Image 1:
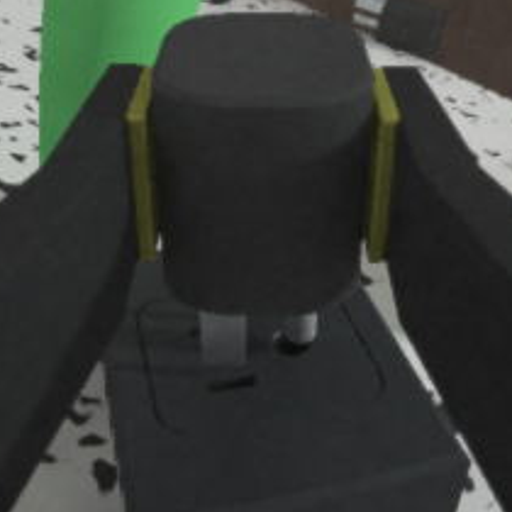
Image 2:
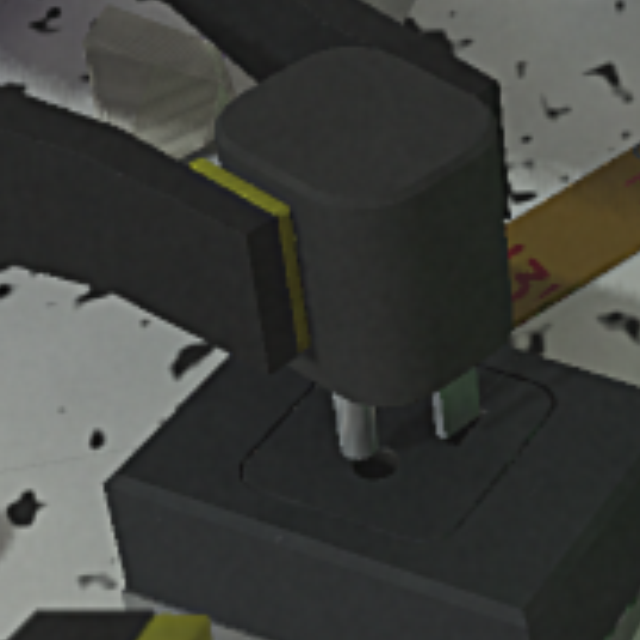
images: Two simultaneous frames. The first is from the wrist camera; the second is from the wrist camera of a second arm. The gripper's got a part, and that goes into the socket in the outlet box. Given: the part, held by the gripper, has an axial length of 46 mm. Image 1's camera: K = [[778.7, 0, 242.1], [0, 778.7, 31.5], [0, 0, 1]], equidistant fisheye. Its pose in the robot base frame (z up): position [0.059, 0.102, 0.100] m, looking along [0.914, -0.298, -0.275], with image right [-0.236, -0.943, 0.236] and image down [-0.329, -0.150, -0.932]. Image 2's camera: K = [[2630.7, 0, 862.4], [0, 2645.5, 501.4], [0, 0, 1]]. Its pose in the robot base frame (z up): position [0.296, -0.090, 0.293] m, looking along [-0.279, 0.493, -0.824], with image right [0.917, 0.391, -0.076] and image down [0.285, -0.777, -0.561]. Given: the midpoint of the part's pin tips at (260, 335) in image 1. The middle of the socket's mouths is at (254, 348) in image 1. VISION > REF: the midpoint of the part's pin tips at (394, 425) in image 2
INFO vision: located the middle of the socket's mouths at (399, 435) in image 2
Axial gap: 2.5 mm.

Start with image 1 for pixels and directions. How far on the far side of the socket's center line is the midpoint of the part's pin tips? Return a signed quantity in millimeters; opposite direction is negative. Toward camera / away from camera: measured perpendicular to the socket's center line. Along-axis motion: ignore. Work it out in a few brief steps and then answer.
Image 1: tip at (260, 335), socket at (254, 348)
Image 2: tip at (394, 425), socket at (399, 435)
Let g be the gap along the axis, d the offset away from image 1's camera, and s the offset to the right in image 1
s ≈ 1.0 mm
In image 1 it looks 2.1 mm out along the axis: 0.73 g + 0.68 d = 2.1
In image 2 it looks 1.3 mm out along the axis: 0.76 g - 0.5 d - 0.42 s = 1.3
Solving: g = 2.5 mm, d = 0.4 mm
Answer: 0.4

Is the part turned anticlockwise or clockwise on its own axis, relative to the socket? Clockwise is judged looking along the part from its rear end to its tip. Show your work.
Across its tip, its midline runs from (206, 334) to (315, 335)
Matched to the socket, that would run from (207, 343) to (312, 325)
So it's rolled about 15° clockwise
Answer: clockwise

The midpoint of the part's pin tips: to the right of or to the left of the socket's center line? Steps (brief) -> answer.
Tip at (260, 335), socket at (254, 348)
Gap along the axis ≈ 2.5 mm
Pushed straight in, it lands at (260, 346)
Its miss has a component of 6.6 px to the right
Scale that way ≈ 6.57 px/mm
Offset = 6.6 / 6.57 = 1.0 mm
Answer: right

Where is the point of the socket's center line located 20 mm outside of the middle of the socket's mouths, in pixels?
(254, 244)

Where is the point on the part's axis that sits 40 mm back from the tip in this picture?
(262, 95)

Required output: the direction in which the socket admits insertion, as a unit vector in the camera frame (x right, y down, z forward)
[0.00, 0.94, 0.34]

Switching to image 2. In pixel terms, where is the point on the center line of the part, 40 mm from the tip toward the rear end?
(361, 165)

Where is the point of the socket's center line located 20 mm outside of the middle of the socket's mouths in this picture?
(384, 311)

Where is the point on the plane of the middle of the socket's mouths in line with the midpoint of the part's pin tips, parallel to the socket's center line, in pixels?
(396, 440)

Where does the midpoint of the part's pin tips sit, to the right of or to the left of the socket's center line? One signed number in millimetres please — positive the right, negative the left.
-0.5

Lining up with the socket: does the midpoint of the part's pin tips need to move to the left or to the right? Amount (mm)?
right, 0.5 mm
